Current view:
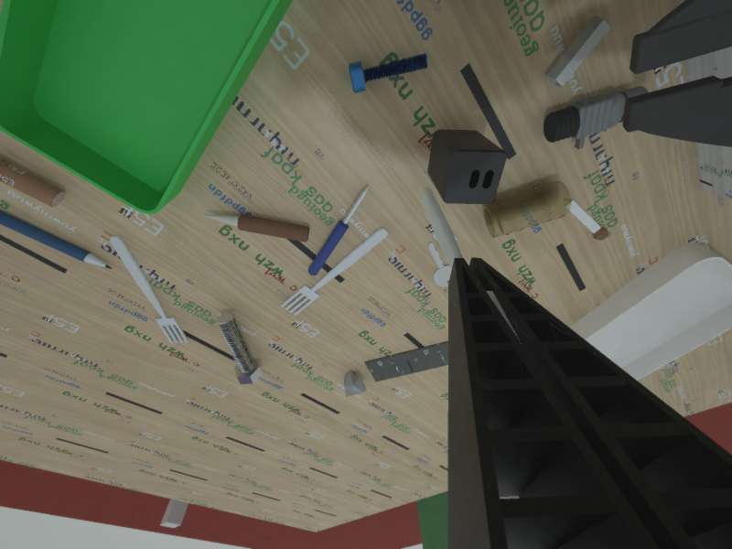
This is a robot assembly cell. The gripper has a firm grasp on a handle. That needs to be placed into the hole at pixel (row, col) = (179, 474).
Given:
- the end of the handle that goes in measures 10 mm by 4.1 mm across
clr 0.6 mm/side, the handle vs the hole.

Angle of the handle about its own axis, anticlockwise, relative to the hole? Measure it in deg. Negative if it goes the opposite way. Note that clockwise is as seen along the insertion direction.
1
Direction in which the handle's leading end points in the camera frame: [-0.04, -0.63, 0.78]
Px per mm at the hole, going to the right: 1.6

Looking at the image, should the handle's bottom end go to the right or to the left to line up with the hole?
Right
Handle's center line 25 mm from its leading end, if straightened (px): (434, 213)

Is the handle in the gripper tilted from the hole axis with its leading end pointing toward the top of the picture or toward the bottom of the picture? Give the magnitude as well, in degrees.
0°

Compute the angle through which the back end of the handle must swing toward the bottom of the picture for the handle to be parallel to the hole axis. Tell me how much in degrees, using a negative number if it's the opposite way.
0
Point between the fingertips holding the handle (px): (464, 271)
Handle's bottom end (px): (424, 193)
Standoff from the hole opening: 20 mm
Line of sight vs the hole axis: 28°

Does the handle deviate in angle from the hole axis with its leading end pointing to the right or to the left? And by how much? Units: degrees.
0°
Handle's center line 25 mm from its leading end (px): (434, 213)
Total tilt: 0°
